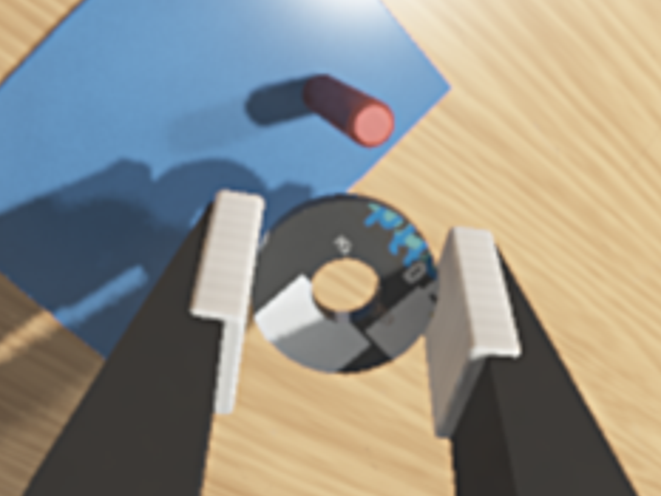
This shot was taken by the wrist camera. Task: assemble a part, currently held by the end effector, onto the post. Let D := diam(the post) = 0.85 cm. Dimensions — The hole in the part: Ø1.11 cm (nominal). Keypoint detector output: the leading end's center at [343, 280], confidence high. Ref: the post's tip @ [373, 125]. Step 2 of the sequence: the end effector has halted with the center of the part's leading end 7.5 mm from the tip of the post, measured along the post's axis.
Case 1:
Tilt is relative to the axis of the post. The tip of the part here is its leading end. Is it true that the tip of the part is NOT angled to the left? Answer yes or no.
yes
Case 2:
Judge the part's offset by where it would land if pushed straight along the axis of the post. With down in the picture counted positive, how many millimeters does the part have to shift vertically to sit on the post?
-24 mm
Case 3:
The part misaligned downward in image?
Yes
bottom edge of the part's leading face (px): [343, 360]
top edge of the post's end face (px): [373, 106]
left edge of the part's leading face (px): [252, 282]
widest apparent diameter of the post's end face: 38 px
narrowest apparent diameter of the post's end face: 35 px
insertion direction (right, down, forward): [-0.31, -0.22, 0.93]
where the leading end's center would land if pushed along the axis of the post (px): [330, 263]
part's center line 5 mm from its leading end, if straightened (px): [353, 292]
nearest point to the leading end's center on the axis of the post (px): [389, 134]
